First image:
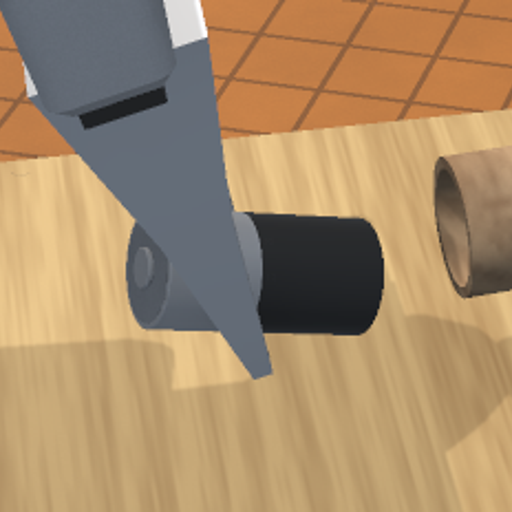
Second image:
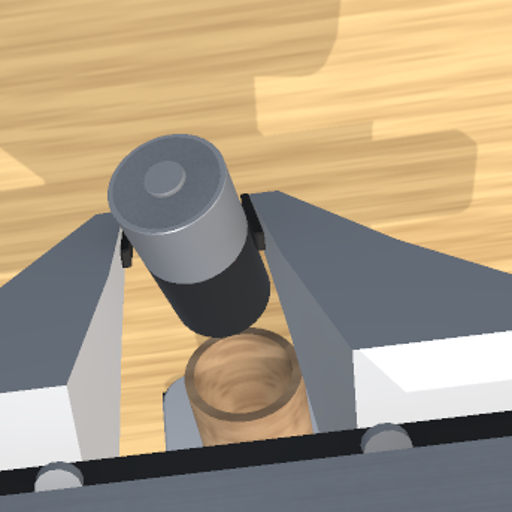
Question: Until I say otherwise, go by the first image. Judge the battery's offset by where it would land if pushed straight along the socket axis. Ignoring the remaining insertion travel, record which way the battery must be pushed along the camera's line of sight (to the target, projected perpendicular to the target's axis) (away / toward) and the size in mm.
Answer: Toward, 4 mm
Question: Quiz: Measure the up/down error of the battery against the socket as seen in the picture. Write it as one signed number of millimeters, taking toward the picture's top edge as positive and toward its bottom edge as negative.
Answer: -7 mm
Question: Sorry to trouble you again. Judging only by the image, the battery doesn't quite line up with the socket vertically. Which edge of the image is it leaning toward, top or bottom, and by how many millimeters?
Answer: Bottom, 7 mm
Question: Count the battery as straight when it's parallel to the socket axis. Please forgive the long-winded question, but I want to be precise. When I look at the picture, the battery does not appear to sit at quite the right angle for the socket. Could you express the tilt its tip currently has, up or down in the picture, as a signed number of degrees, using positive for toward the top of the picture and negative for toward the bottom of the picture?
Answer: -10.8°
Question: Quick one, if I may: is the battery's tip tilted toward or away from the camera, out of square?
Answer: Away
